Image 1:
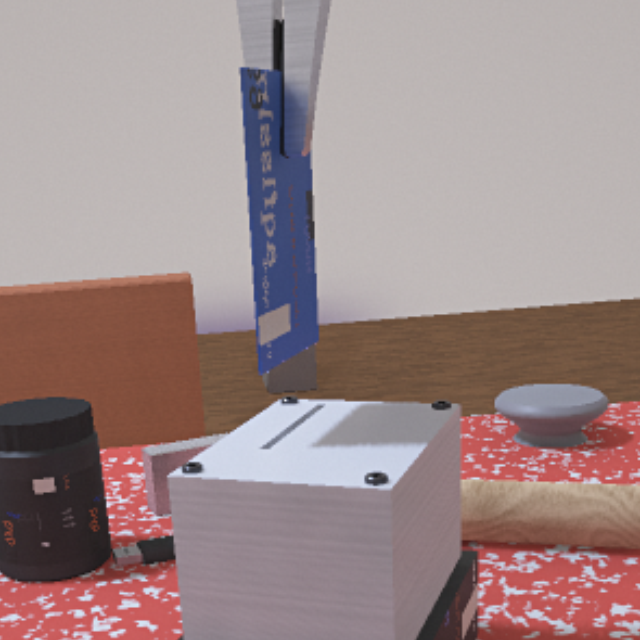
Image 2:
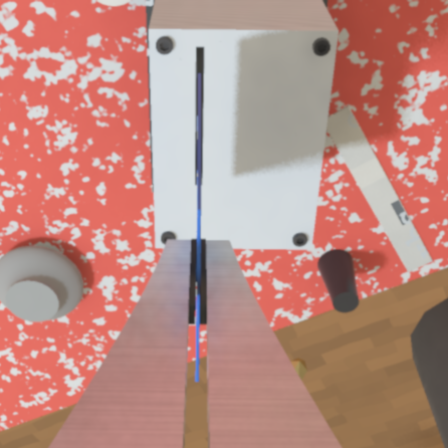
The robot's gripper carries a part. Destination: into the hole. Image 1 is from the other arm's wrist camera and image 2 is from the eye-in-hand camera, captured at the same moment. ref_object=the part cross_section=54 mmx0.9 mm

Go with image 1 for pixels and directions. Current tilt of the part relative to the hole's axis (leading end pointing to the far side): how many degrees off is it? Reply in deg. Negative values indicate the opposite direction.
0
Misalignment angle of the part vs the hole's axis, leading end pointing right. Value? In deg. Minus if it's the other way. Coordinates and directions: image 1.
0
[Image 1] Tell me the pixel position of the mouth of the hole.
(295, 425)
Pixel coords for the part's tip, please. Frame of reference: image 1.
(291, 357)
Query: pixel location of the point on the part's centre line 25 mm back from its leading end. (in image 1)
(287, 279)
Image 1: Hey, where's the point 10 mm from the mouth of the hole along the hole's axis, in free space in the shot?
(293, 395)
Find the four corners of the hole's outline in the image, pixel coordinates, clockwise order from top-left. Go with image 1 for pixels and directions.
(259, 448), (318, 404), (326, 404), (269, 449)
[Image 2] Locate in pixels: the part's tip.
(198, 147)
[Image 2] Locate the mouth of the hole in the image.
(199, 120)
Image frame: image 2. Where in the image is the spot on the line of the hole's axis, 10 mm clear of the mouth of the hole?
(199, 131)
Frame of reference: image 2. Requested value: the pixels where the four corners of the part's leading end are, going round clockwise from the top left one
(197, 77), (200, 77), (199, 210), (196, 210)
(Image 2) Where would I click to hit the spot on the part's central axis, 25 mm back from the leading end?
(198, 182)
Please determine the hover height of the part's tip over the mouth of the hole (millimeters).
23
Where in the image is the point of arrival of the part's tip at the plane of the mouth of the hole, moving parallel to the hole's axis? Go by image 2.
(199, 120)
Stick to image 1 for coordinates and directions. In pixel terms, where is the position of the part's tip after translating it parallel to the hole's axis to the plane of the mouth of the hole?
(294, 425)
